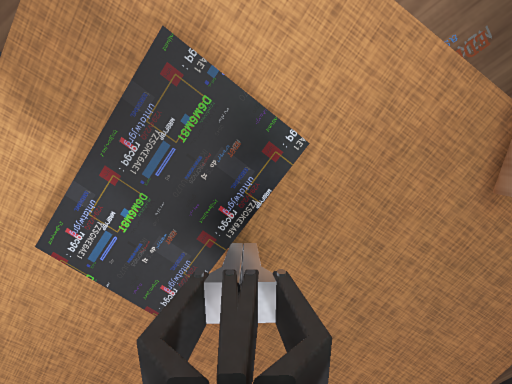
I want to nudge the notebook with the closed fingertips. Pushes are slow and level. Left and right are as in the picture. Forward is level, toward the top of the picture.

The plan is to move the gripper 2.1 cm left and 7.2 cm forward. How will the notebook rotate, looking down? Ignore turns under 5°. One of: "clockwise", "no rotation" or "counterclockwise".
counterclockwise

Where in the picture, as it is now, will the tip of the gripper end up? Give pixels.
(207, 151)
